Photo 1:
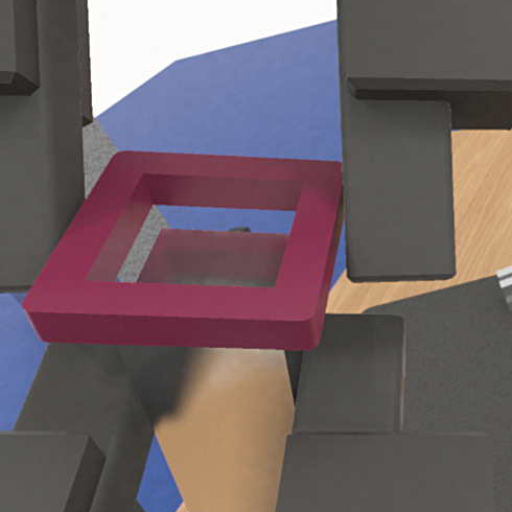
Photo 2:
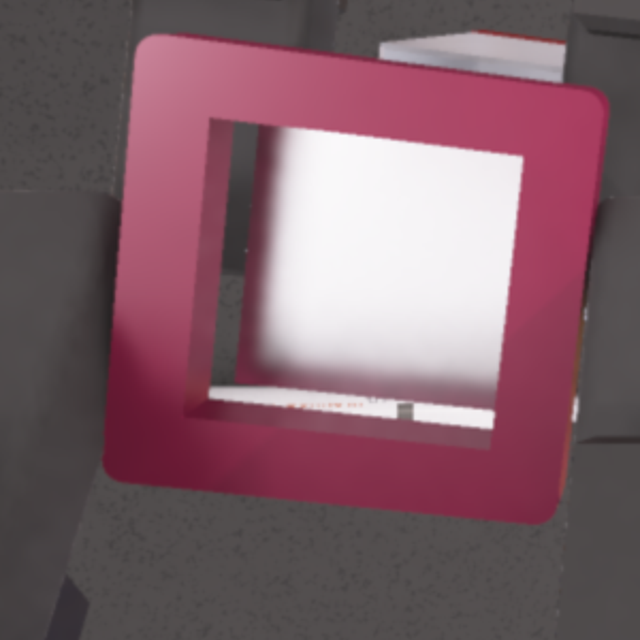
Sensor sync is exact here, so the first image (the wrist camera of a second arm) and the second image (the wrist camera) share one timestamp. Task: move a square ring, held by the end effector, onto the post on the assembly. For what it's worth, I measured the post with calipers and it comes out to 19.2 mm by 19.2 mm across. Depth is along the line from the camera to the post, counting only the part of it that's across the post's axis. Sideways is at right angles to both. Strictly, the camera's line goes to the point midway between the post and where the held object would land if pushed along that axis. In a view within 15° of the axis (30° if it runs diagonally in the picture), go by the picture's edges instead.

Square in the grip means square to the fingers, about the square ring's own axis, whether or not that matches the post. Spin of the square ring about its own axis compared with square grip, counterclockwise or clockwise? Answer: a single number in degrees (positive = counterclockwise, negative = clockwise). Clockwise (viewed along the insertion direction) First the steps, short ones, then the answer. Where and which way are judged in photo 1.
Across its leading end, its midline runs from (86, 253) to (335, 263)
Square in the fingers, that would run from (81, 262) to (336, 253)
So it's rolled about 7° clockwise
=> -7

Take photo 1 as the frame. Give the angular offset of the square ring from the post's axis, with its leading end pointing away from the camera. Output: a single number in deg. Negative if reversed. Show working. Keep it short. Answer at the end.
If it were straight, the square ring would be seen about 51° from end-on
It's seen about 51° from end-on
Its tail end leans 51 - 51 = 0°
=> 0

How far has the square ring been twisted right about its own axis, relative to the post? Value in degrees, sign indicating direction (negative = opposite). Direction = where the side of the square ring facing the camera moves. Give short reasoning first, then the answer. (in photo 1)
Across its leading end, its midline runs from (86, 253) to (335, 263)
Matched to the post, that would run from (86, 253) to (335, 263)
So it's rolled about 0°
=> 0
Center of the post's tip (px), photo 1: (217, 279)
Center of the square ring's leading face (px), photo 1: (212, 258)
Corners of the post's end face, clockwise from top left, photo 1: (161, 228), (307, 234), (281, 338), (111, 332)
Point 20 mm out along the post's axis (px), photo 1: (181, 141)
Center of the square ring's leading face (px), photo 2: (370, 273)
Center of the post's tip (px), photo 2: (385, 267)
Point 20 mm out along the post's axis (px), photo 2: (305, 327)
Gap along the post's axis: 3.7 mm
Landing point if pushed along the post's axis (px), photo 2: (383, 264)
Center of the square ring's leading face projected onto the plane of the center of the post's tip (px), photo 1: (218, 280)

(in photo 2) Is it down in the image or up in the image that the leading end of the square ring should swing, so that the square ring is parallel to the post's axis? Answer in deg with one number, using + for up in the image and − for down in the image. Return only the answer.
0

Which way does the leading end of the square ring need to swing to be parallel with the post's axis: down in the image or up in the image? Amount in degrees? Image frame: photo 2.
0 deg
